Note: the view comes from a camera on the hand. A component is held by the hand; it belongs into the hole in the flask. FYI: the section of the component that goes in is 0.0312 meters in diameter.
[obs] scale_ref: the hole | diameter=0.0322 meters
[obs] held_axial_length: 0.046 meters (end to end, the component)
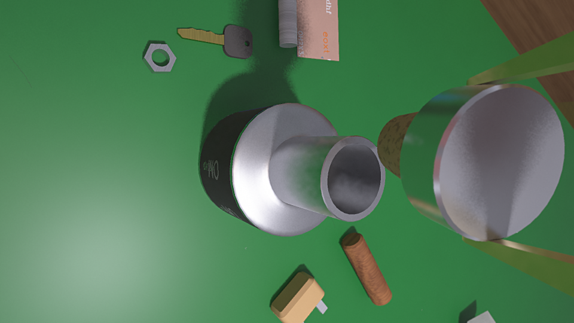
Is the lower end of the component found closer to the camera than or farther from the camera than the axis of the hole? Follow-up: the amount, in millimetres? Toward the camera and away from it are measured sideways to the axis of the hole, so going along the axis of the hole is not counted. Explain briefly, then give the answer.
Leading end at [403, 144], hole at [355, 178]
Gap along the axis ≈ 21.0 mm
Pushed straight in, it lands at [365, 143]
Its miss has a component of 7.2 px farther from the camera
Scale that way ≈ 1.63 px/mm
Offset = 7.2 / 1.63 = 4.4 mm
So: Farther, 4.4 mm
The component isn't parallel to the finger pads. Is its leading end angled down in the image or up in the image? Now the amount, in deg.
Up, 9 degrees
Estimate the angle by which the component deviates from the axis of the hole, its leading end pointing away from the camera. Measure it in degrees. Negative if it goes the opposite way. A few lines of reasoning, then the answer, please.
If it were straight, the component would be seen about 51° from end-on
It's seen about 35° from end-on
Its tail end leans 51 - 35 = 16° closer to the camera, so its leading end points farther from the camera
So: 16
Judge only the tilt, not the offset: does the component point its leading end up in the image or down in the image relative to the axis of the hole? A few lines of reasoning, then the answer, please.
Leading end at [403, 144]
30 mm back along its center line: [459, 156]
If it were straight, that would be at [479, 145]
The difference has a component of 13.2 px down in the image
At about 3.13 px/mm, that's 13.2 / 3.13 = 4.2 mm
Its tail end leans asin(4.2 / 30) = 8° that way, so its leading end points up in the image
So: Up
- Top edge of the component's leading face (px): [408, 114]
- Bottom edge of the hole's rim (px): [352, 214]
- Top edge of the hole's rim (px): [358, 143]
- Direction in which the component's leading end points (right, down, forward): [-0.26, -0.18, 0.95]
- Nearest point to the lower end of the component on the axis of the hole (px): [392, 184]
